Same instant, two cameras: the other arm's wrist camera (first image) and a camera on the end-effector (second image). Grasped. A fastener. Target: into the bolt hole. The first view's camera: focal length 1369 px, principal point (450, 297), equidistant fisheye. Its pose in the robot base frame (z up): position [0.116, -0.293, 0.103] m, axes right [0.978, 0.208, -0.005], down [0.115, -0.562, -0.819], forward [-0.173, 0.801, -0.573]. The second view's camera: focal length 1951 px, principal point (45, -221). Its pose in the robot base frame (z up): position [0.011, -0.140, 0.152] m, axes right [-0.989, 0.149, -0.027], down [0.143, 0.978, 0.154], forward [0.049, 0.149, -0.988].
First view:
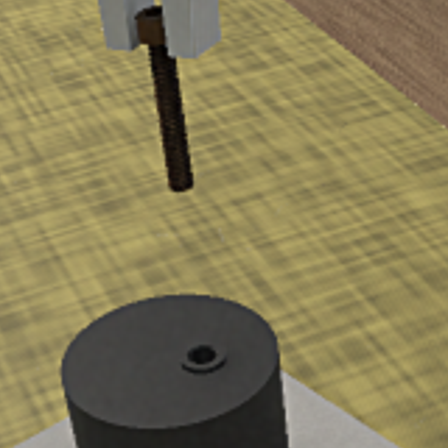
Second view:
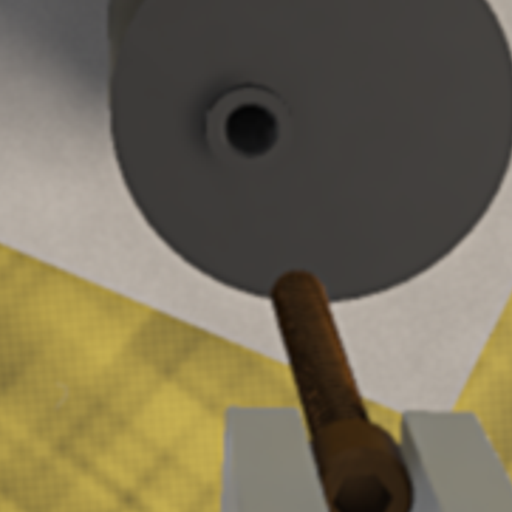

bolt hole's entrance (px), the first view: (202, 354)
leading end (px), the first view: (181, 186)
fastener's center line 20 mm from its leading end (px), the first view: (169, 107)
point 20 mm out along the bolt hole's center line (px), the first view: (193, 286)
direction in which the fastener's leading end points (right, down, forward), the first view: [0.03, 0.83, 0.56]
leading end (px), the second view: (296, 293)
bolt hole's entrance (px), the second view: (249, 129)
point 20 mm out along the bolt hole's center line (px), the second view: (262, 184)
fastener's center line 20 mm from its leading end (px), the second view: (324, 379)
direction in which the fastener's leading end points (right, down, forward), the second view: [-0.01, -0.16, 0.99]
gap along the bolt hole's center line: 45 mm
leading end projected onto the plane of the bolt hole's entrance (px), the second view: (262, 152)
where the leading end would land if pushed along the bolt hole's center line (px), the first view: (202, 345)
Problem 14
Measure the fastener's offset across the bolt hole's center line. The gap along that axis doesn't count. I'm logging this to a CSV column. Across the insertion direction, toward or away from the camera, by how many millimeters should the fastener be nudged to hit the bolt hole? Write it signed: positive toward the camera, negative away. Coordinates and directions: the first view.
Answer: 3
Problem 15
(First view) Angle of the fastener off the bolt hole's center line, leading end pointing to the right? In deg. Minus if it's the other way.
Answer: 1
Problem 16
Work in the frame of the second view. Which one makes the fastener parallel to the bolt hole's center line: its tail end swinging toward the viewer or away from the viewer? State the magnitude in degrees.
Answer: 1° toward
